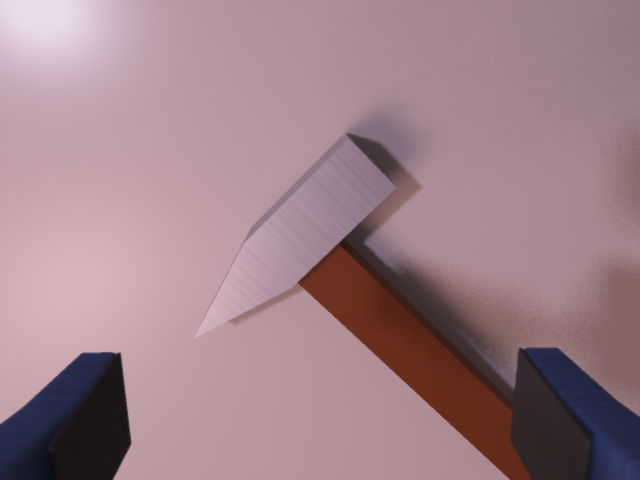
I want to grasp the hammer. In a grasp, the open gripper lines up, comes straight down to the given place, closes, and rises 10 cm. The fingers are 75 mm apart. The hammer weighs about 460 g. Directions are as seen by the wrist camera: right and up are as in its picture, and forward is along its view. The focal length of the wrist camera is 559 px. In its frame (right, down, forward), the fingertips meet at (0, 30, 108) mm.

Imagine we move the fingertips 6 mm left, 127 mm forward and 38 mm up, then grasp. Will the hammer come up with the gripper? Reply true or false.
true

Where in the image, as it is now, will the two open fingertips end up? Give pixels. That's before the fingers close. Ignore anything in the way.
(215, 221) and (393, 220)

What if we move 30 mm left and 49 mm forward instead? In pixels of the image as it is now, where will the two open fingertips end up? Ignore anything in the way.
(82, 349) and (348, 346)

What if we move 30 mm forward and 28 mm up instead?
(168, 251) and (472, 248)

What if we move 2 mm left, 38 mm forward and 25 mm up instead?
(170, 261) and (457, 258)

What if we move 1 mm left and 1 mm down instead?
(122, 402) and (509, 398)

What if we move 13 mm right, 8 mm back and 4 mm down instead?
(185, 436) and (605, 432)
